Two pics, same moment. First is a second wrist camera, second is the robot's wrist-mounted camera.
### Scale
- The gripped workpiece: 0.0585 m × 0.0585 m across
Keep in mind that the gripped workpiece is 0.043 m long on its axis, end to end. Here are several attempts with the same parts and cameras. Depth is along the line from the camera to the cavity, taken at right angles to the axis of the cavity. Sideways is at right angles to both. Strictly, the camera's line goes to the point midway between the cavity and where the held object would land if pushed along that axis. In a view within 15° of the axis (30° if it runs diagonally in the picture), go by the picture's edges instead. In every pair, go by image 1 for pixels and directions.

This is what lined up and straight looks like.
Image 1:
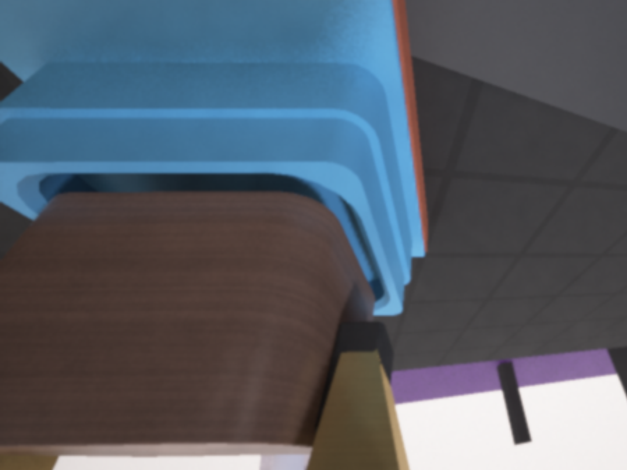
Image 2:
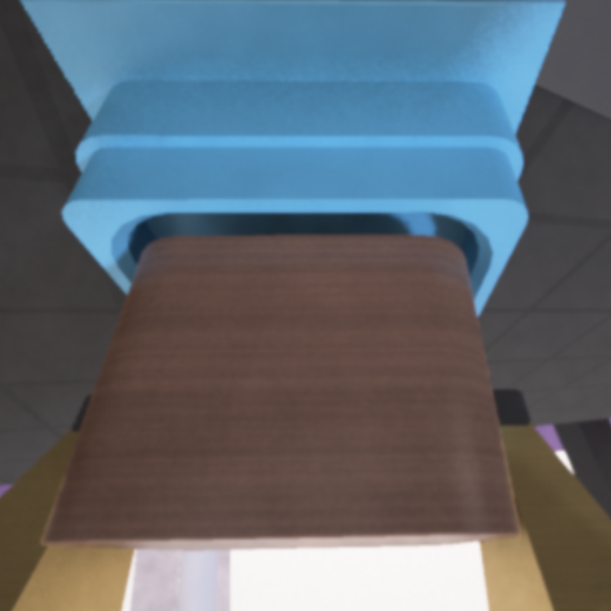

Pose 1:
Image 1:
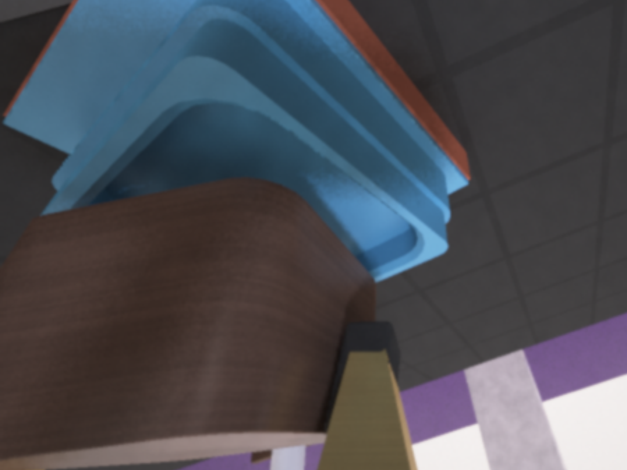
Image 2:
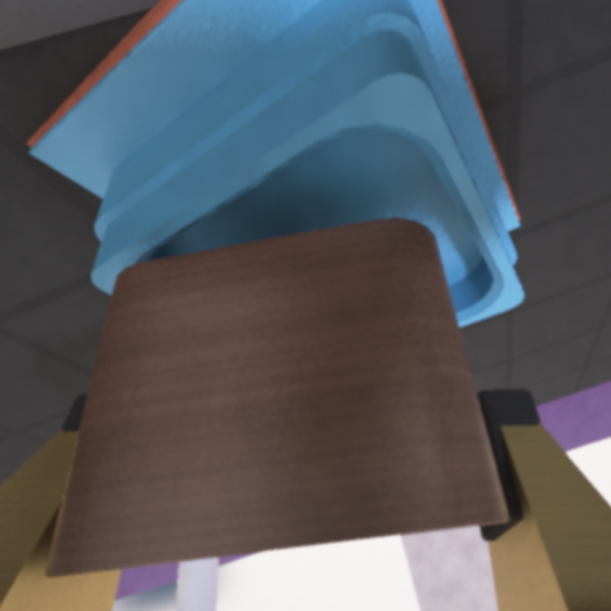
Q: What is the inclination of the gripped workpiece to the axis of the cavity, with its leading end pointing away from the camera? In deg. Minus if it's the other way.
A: -2
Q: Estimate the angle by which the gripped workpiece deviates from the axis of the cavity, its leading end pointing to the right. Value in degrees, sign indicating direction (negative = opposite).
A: -1
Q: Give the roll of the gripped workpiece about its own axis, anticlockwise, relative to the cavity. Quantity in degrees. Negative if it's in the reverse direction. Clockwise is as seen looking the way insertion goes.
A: -23
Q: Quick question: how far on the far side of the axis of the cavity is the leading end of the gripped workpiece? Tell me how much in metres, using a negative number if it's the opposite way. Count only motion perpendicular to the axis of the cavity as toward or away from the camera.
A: 0.0053
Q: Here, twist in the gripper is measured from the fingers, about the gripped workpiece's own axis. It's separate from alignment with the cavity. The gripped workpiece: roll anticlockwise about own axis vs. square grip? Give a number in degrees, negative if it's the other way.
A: 9
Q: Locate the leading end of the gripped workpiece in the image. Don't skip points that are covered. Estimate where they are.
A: (242, 264)
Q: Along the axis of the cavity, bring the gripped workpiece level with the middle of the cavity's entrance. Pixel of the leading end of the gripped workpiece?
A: (247, 246)

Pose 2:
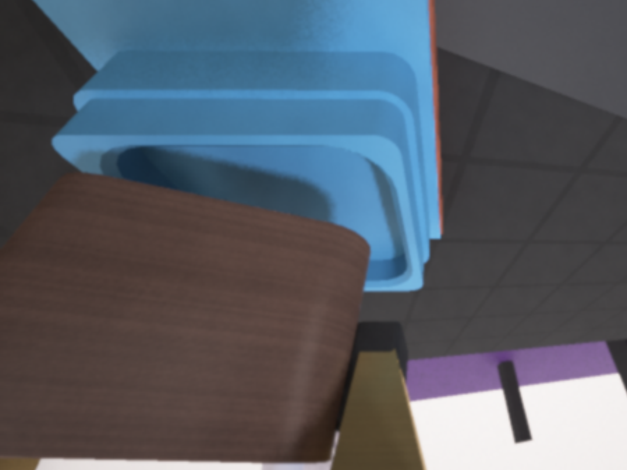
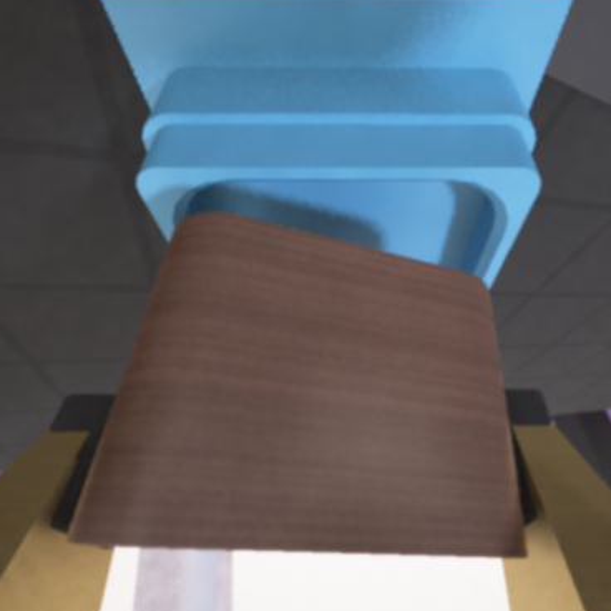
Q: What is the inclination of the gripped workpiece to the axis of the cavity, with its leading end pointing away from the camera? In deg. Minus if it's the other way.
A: -4
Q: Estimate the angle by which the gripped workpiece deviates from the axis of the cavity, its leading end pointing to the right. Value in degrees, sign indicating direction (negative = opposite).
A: 1
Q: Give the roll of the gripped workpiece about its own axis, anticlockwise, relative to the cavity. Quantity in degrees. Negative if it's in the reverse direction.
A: -18
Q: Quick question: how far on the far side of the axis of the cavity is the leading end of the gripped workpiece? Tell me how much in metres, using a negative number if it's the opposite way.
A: -0.0005
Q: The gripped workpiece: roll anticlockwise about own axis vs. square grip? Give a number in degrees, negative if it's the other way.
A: -18
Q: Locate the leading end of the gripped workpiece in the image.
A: (252, 264)
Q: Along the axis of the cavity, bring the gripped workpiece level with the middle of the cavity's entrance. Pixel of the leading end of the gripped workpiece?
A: (264, 229)
